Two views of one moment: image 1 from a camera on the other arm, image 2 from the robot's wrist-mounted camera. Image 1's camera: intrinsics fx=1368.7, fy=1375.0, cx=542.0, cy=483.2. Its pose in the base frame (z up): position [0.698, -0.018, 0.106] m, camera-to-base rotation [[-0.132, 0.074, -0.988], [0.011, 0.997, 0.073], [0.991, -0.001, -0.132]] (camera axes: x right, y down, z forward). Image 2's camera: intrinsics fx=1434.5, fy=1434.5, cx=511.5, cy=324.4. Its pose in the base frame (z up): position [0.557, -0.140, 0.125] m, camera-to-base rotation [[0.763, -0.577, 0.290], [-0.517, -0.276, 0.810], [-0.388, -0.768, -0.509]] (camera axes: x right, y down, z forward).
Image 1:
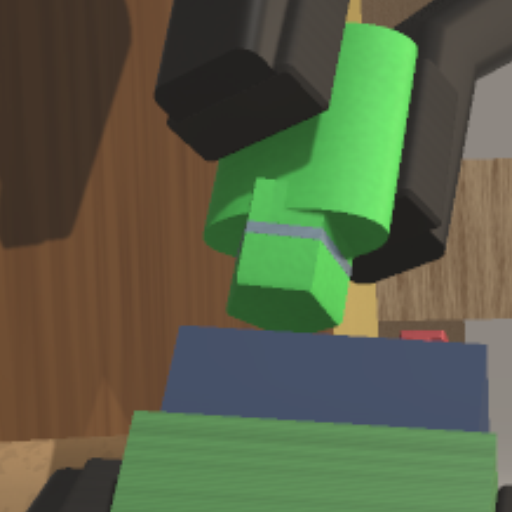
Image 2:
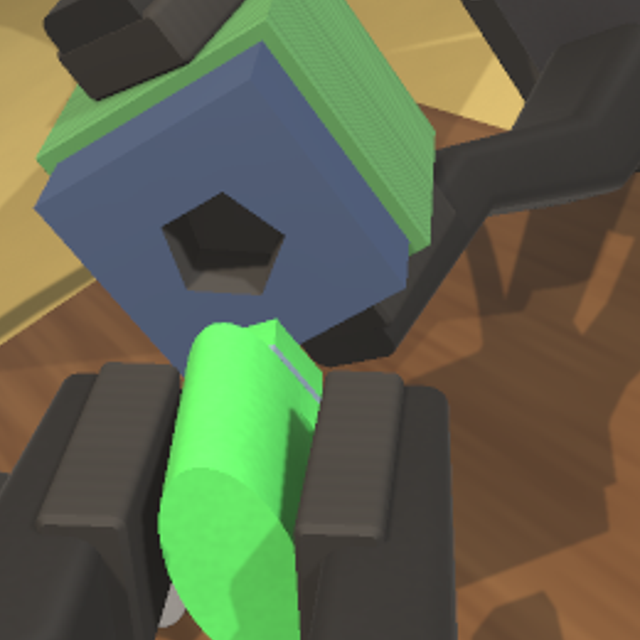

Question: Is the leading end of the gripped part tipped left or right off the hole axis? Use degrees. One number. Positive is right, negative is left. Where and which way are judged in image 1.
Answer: -0.3

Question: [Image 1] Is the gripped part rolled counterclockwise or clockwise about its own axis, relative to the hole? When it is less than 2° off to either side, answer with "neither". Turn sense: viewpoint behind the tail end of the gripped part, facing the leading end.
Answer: Clockwise

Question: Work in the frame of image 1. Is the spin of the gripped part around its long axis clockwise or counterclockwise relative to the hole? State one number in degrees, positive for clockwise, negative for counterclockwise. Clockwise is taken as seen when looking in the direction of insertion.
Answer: 16.2

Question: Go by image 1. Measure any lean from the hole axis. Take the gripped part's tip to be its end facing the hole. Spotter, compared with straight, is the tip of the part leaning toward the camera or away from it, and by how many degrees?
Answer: Away from the camera, 6.5°

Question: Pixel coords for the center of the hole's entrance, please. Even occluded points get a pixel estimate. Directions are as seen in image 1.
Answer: (349, 412)

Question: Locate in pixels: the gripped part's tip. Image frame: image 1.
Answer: (280, 311)

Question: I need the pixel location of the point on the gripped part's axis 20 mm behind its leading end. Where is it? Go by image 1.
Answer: (314, 131)

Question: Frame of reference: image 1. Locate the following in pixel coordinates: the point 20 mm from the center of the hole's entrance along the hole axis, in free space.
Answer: (375, 232)

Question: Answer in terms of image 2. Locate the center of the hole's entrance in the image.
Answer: (223, 248)

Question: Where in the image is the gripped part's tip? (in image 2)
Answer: (257, 370)

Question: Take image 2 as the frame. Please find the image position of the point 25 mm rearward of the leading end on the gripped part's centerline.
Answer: (240, 537)

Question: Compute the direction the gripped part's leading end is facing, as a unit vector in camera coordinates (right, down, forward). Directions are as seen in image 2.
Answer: [-0.10, -0.47, 0.88]

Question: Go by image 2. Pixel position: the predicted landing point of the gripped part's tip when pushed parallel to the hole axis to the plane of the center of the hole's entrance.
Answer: (271, 308)

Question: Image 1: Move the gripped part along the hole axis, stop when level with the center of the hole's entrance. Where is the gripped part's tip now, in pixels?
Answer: (262, 407)

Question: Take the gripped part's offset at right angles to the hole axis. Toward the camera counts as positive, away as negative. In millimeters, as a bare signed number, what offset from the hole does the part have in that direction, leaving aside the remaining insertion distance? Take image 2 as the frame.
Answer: -5.2

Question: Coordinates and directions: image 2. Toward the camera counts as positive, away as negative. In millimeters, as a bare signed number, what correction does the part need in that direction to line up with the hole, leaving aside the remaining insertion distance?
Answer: 5.2
